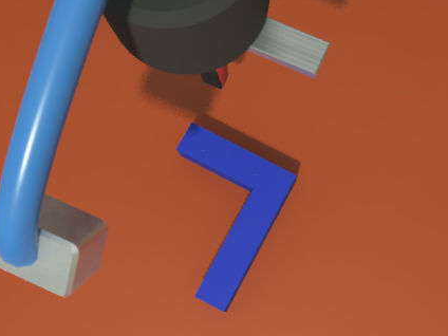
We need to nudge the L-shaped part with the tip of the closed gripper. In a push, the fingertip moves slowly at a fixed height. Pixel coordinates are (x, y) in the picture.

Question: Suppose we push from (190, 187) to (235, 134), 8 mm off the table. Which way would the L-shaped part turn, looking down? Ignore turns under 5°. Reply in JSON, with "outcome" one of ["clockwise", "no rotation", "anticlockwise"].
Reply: {"outcome": "clockwise"}
